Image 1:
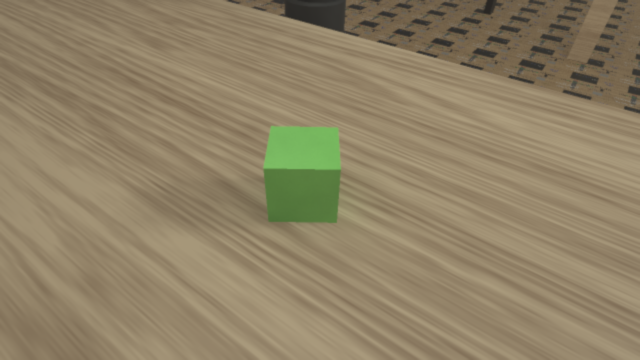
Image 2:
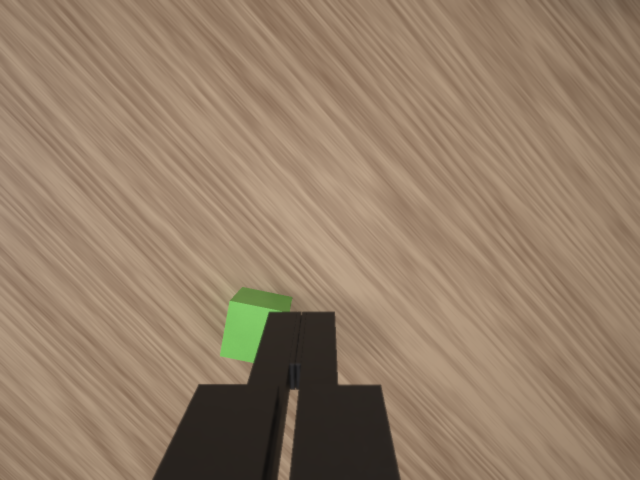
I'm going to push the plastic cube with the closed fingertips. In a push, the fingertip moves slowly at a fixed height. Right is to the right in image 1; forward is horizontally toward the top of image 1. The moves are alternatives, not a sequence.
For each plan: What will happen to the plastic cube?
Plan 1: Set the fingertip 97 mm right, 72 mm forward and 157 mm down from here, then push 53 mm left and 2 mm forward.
It slides, and turns counterclockwise by about 30° (seen from above).
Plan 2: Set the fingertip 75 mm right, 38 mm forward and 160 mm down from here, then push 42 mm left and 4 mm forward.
It slides, and turns clockwise by about 45° (seen from above).
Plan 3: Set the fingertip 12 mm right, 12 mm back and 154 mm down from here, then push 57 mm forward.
It slides, and turns clockwise by about 20° (seen from above).
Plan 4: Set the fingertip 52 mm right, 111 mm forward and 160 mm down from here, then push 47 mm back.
It slides, and turns clockwise by about 20° (seen from above).
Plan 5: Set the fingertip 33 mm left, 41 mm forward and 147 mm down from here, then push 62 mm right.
It slides, and turns counterclockwise by about 40° (seen from above).
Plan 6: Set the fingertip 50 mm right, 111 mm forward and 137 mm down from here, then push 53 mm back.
It slides, and turns clockwise by about 20° (seen from above).
